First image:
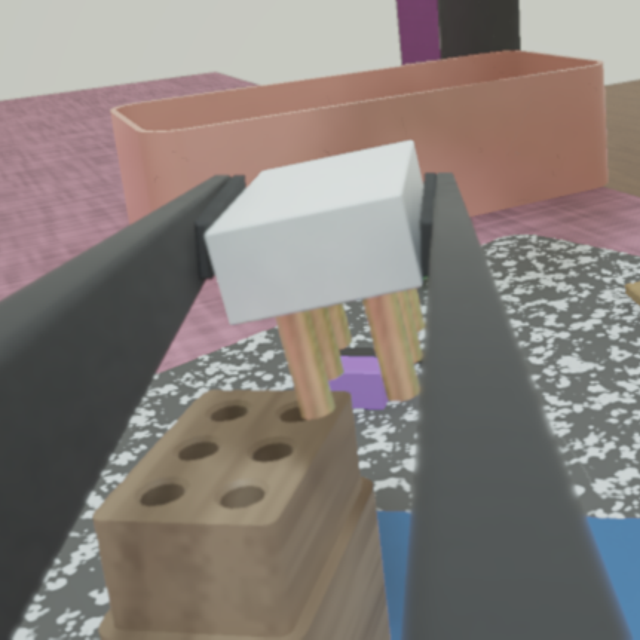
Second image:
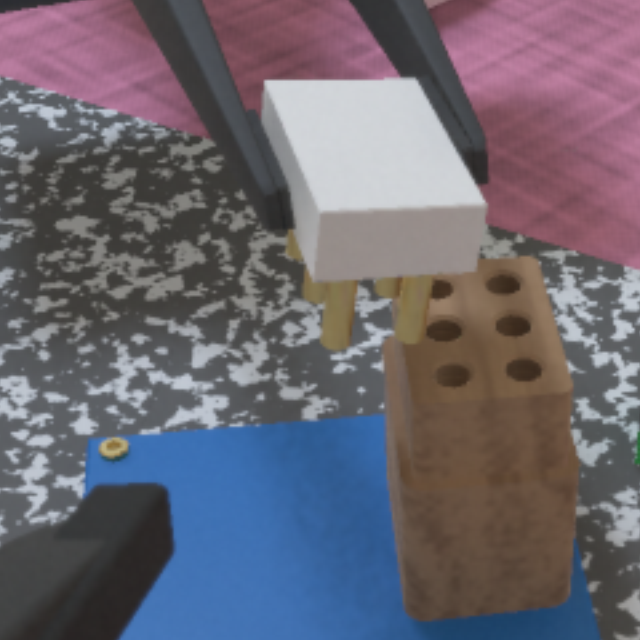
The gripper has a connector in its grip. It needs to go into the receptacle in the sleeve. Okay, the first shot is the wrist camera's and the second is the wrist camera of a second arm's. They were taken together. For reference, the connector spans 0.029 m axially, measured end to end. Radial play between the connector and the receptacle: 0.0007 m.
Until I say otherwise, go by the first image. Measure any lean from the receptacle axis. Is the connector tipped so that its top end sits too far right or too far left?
left
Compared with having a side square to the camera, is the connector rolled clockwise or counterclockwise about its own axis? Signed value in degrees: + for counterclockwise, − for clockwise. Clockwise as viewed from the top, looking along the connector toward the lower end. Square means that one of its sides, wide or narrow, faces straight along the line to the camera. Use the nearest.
-10
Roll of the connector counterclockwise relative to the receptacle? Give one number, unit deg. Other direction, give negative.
10
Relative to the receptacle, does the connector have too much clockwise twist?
No.
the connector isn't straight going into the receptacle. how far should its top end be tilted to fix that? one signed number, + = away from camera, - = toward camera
-3°
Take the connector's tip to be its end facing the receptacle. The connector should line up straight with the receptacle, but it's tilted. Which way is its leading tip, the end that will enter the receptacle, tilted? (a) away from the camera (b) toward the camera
b
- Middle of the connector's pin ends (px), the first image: (368, 367)
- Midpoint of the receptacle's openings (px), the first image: (234, 448)
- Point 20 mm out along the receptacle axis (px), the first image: (216, 326)
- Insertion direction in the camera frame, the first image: [0.07, 0.96, 0.26]
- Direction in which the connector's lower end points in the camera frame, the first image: [0.20, 0.95, 0.23]
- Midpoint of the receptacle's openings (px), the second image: (478, 325)
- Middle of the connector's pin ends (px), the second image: (353, 292)
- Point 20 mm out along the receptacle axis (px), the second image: (480, 230)
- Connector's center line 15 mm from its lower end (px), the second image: (362, 216)
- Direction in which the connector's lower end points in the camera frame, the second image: [-0.21, 0.78, 0.59]
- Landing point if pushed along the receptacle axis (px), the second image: (356, 348)
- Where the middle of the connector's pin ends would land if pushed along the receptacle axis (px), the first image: (375, 438)
